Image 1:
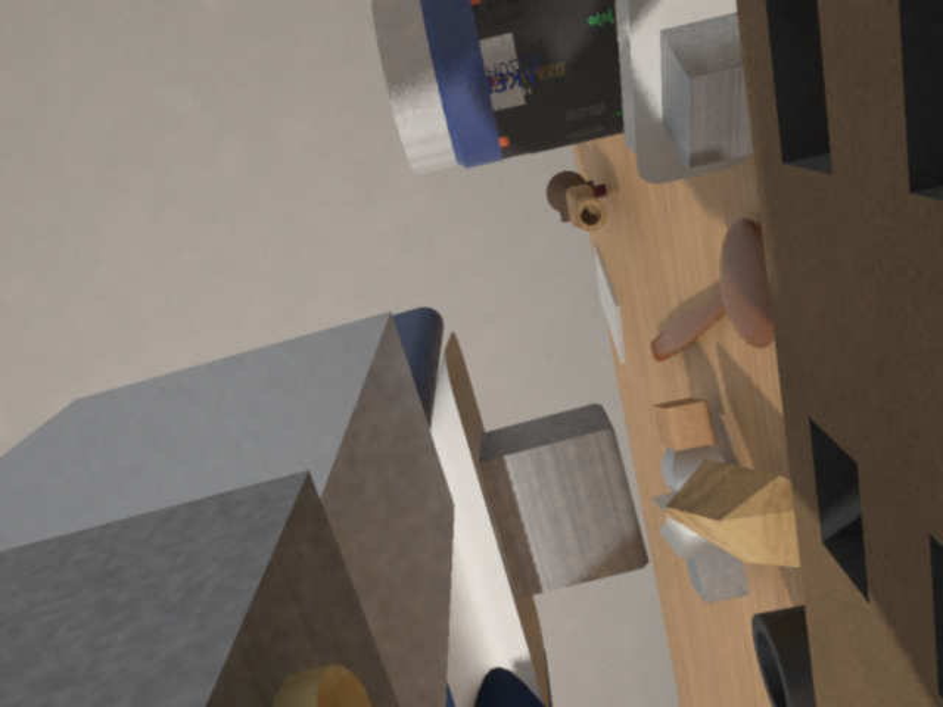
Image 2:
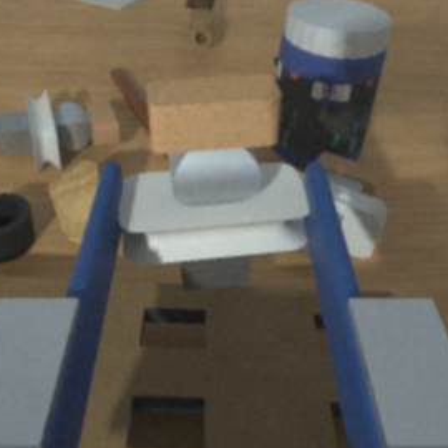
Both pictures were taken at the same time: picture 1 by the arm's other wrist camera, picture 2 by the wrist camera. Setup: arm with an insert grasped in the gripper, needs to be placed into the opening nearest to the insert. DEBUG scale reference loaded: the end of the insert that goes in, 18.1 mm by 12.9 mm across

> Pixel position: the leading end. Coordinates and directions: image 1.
[624, 480]
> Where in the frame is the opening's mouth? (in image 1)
[837, 506]
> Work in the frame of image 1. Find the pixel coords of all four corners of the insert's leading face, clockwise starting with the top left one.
[602, 405], [614, 430], [649, 562], [633, 523]
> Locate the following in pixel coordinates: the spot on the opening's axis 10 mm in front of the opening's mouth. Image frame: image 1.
[761, 521]
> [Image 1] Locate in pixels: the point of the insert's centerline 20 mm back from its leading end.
[474, 518]
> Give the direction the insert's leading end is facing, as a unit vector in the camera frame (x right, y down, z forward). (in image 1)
[0.96, -0.26, -0.09]
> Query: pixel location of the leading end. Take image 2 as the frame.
[213, 270]
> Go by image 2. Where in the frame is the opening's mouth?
[173, 327]
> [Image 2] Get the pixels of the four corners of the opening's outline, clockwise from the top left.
[144, 307], [206, 309], [206, 348], [138, 346]
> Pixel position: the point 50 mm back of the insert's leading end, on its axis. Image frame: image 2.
[213, 115]
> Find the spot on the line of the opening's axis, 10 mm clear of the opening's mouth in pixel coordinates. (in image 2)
[174, 305]
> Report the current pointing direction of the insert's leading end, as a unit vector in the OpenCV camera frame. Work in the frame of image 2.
[0.00, 0.82, 0.57]
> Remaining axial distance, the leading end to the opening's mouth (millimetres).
27 mm
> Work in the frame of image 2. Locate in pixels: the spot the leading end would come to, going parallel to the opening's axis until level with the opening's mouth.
[208, 332]
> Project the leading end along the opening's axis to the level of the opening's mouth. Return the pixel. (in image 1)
[835, 438]
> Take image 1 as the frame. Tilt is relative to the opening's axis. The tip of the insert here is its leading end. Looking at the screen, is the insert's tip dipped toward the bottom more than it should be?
No
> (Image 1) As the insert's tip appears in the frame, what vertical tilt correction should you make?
Tip tilted down
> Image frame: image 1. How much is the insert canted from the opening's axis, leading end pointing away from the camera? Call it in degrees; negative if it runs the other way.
-2
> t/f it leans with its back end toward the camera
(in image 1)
false
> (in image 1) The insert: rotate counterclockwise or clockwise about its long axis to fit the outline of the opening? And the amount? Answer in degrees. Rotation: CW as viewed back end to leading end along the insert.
clockwise, 8°
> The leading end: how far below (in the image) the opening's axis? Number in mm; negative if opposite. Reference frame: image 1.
-8
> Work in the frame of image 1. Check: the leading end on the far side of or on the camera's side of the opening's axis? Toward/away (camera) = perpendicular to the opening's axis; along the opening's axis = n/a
camera's side
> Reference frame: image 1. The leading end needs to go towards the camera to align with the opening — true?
no
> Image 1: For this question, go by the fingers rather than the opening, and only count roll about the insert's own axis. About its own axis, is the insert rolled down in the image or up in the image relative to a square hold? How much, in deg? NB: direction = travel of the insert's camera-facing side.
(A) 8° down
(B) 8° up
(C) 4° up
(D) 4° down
B
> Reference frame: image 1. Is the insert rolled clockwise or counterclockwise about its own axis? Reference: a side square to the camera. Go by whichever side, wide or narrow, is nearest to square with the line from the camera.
clockwise
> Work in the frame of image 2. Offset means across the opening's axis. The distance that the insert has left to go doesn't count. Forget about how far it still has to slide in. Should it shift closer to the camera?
No
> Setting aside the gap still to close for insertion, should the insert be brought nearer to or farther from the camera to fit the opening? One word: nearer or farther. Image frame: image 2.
farther
